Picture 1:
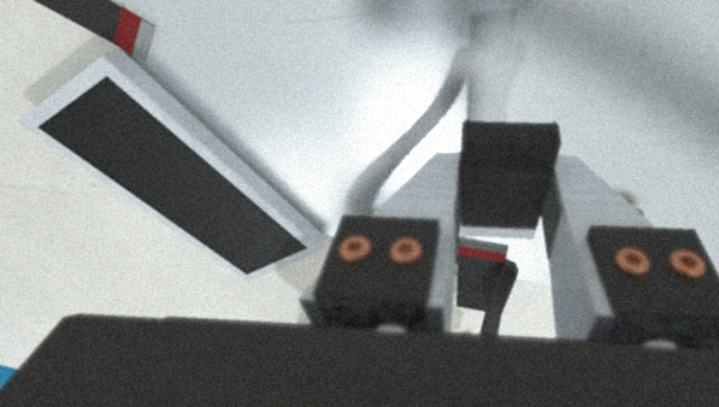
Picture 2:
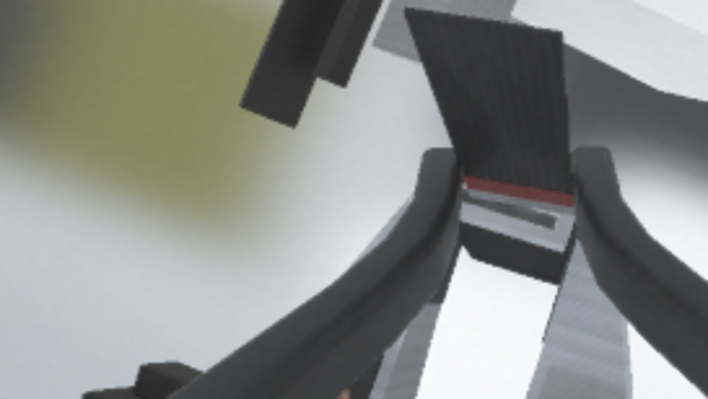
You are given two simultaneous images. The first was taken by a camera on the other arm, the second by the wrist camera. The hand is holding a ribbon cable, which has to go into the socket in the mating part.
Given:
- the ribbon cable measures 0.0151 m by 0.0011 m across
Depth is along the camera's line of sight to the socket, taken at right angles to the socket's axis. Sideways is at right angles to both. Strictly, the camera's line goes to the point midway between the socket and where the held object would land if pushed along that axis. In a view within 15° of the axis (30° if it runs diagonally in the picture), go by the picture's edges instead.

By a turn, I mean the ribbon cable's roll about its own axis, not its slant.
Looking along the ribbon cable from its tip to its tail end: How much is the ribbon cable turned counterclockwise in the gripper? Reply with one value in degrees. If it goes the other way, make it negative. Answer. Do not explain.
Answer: 12

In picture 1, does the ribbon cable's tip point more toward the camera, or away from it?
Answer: Toward
